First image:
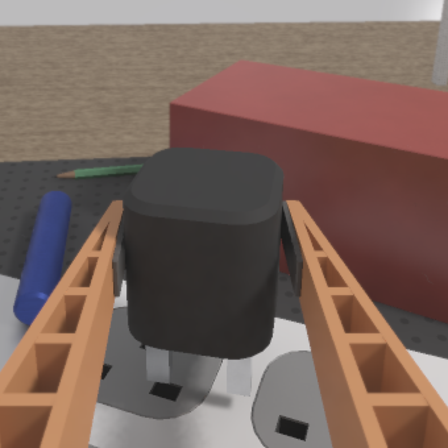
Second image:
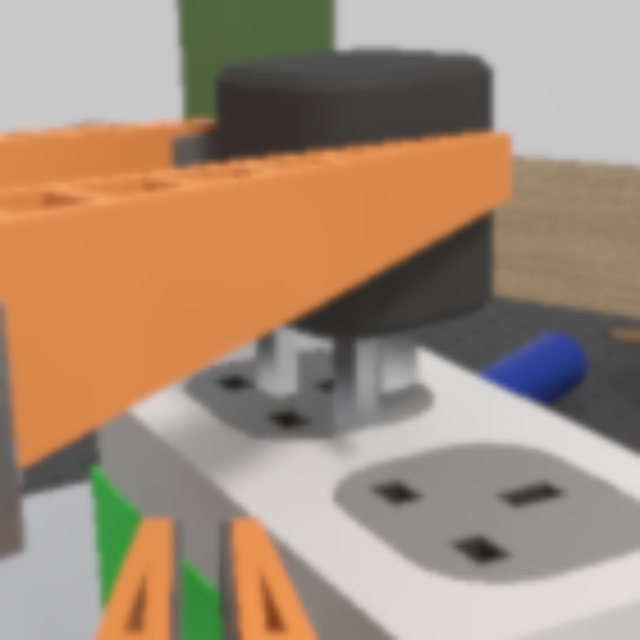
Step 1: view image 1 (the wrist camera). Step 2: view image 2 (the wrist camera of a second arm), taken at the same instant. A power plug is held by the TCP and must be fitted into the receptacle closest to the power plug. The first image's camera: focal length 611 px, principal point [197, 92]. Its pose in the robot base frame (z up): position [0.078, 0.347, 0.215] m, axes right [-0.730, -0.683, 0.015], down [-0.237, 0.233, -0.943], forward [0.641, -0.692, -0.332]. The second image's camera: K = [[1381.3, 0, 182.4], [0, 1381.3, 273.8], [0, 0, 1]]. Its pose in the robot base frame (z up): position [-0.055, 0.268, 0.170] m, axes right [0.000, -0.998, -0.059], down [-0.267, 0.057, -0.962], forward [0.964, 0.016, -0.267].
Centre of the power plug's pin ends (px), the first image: [205, 359]
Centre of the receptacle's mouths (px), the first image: [144, 356]
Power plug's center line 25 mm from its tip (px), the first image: [205, 285]
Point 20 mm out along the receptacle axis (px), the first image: [143, 300]
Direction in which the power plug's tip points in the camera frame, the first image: [0.00, 0.95, 0.31]
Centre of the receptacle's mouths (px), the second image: [306, 390]
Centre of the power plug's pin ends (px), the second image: [359, 396]
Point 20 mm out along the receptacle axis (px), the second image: [302, 288]
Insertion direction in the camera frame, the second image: [0.06, 0.96, 0.27]
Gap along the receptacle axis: 5 mm
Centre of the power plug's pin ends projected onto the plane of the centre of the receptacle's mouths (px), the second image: [359, 423]
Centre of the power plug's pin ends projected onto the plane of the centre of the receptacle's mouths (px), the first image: [205, 372]

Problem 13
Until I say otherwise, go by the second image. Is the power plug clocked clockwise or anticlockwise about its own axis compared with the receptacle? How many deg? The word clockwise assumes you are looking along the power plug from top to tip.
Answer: Anticlockwise, 8 degrees

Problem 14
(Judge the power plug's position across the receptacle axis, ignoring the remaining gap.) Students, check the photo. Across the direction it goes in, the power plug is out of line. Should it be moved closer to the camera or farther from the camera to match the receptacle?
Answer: Farther

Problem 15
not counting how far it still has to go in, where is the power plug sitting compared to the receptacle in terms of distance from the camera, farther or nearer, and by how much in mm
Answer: nearer, 17 mm

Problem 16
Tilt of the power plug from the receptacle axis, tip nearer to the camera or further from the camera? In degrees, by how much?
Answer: Nearer, 1 degree

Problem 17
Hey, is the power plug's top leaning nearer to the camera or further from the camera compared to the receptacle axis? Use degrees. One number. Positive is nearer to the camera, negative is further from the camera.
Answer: -1

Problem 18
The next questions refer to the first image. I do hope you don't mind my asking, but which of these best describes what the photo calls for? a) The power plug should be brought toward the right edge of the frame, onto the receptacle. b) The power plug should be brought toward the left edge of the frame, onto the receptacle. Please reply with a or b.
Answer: b

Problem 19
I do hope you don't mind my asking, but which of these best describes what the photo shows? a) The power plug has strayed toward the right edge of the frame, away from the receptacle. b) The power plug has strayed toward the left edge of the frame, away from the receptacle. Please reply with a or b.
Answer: a
